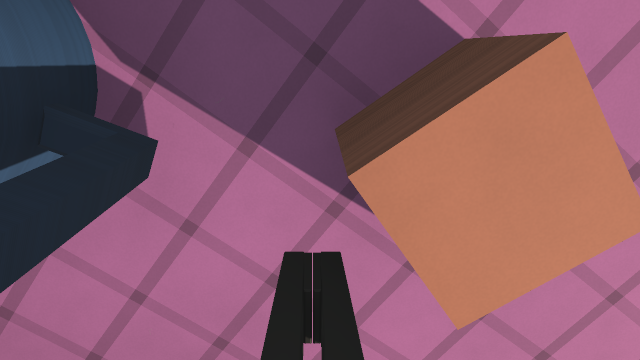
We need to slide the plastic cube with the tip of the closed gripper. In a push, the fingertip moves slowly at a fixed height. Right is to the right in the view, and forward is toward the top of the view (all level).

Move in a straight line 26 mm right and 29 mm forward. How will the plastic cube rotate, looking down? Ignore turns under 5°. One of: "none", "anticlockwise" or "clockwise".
clockwise
